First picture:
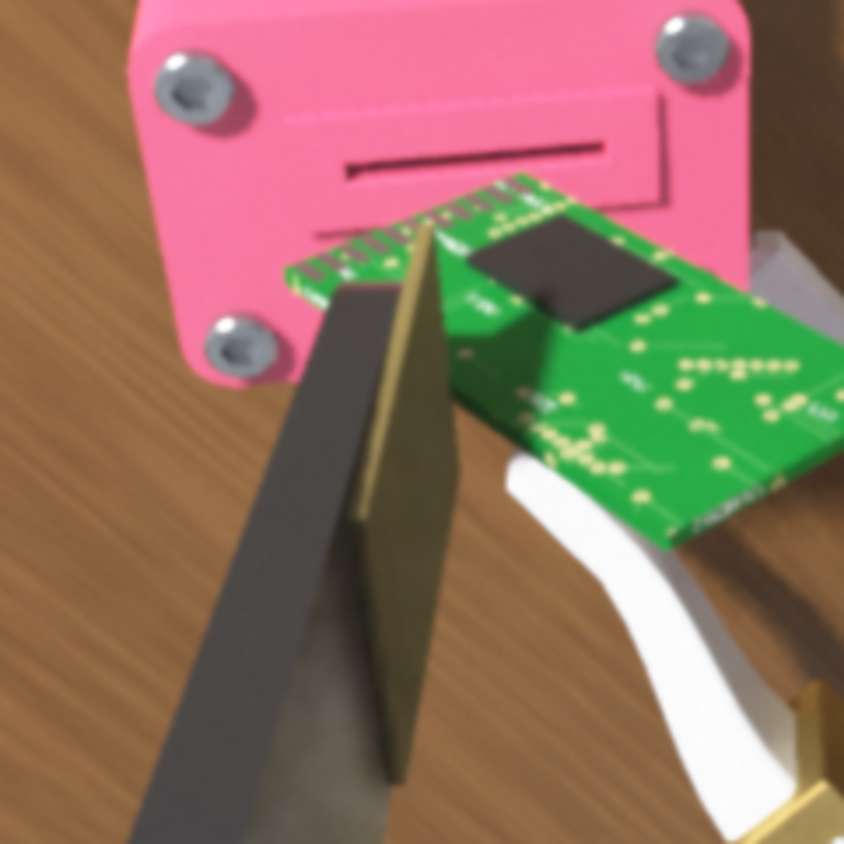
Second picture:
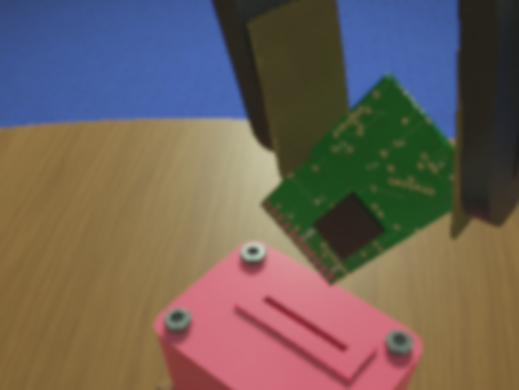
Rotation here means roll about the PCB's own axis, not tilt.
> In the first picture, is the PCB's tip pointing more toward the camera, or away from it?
Away
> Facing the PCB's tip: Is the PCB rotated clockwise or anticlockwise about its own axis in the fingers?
Clockwise
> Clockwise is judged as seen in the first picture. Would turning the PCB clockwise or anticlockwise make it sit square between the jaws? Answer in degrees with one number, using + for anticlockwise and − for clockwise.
-2
